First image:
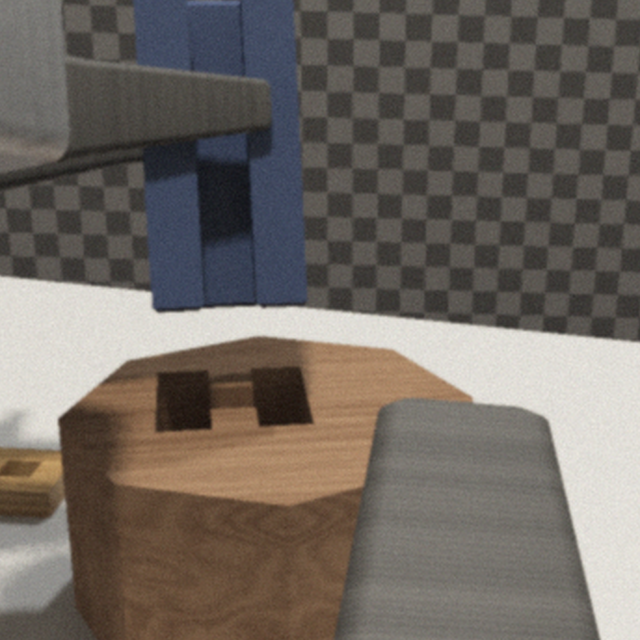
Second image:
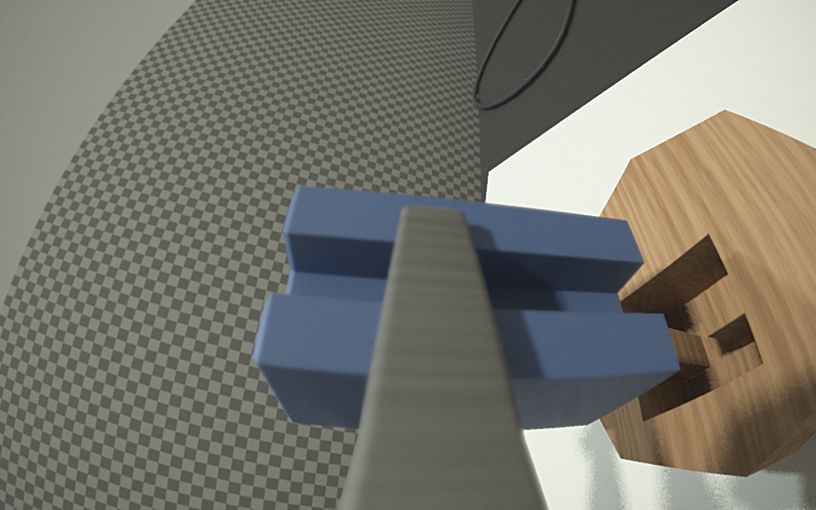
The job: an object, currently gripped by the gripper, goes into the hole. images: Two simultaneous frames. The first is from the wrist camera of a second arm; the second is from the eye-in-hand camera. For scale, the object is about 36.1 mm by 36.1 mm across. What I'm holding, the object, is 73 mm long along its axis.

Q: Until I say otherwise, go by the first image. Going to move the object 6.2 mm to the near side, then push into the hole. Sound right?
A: Not yet. Swing the object's tail end 17° to the near side, pivoting on its leading end. Then make that move, and guide it straight in.
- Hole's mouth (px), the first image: (232, 397)
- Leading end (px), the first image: (228, 306)
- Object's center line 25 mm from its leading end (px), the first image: (223, 205)
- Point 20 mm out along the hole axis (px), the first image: (229, 322)
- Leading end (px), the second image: (614, 329)
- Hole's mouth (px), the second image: (680, 330)
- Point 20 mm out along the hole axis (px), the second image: (638, 319)
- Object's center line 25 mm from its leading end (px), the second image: (519, 328)
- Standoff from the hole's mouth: 21.9 mm
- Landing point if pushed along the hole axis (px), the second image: (662, 340)
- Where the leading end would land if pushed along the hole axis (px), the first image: (231, 387)
